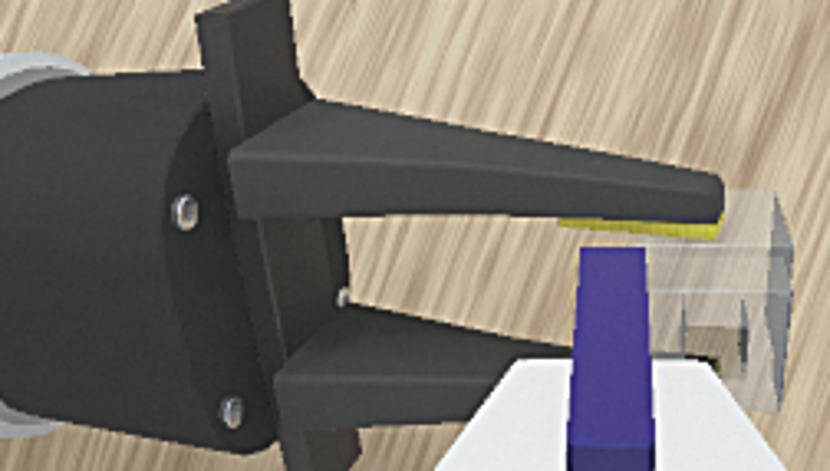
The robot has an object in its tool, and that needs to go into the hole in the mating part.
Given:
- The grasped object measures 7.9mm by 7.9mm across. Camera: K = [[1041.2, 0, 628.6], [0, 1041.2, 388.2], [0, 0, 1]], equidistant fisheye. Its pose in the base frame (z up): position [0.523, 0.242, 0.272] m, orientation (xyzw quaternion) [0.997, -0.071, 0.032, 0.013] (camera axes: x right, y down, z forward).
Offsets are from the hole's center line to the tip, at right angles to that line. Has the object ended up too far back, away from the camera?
No
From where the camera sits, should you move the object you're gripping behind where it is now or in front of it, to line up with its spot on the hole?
Behind
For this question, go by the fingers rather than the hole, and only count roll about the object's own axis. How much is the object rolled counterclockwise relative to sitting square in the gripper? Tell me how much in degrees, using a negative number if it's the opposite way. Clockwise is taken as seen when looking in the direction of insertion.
0.0
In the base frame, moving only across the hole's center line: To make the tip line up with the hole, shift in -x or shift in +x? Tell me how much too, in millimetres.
+x, 12.2 mm
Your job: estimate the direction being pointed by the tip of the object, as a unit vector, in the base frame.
[0.12, 0.51, -0.85]
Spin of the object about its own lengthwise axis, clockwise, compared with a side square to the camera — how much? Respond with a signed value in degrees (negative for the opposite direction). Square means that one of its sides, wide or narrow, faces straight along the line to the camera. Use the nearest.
-0.2
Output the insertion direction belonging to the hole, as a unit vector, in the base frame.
[0.12, 0.51, -0.85]
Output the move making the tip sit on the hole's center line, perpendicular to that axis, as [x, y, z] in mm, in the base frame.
[12.2, -11.8, -5.3]
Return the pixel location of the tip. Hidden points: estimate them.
(612, 274)
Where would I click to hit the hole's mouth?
(716, 354)
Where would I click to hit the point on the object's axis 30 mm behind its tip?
(611, 409)
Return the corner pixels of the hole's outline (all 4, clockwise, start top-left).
(686, 326), (749, 327), (745, 381), (683, 380)
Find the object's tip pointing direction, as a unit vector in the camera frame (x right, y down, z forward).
[-0.01, -0.54, 0.84]
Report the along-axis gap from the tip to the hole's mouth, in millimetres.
0.2 mm
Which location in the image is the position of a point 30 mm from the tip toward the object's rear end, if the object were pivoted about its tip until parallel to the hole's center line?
(611, 409)
